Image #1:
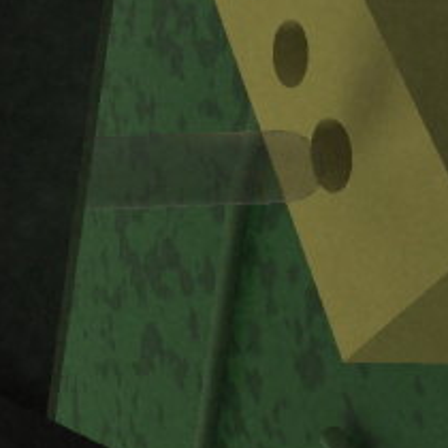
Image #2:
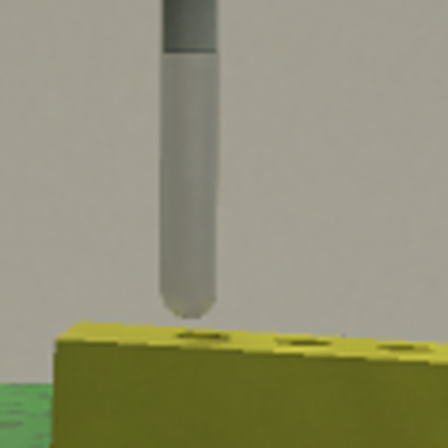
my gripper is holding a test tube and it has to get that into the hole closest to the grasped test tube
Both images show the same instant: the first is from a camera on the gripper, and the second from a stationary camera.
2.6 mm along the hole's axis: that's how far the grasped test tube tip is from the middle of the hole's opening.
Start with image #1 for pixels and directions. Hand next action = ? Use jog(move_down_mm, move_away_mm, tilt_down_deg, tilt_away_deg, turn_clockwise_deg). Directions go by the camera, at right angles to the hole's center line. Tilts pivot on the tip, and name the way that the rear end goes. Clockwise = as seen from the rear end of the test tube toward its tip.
jog(-1.2, 1.8, -3, 0, 0)
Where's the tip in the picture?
[318, 164]
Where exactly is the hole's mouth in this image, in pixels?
[330, 154]
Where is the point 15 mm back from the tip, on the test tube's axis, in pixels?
[190, 169]
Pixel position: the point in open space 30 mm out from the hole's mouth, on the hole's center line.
[77, 148]
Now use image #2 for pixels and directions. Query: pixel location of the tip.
[189, 318]
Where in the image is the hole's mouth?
[202, 336]
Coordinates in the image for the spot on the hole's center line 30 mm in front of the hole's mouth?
[212, 129]
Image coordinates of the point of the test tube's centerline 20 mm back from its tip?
[189, 180]
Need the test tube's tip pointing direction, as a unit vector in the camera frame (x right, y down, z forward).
[-0.01, 0.99, 0.15]
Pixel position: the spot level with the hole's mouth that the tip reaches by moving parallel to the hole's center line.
[188, 336]
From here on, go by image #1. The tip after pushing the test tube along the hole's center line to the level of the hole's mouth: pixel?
[340, 165]
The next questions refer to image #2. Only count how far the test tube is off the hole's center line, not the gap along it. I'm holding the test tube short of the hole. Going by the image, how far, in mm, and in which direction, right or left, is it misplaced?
2.0 mm, left
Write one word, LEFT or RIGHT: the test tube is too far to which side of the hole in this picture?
LEFT
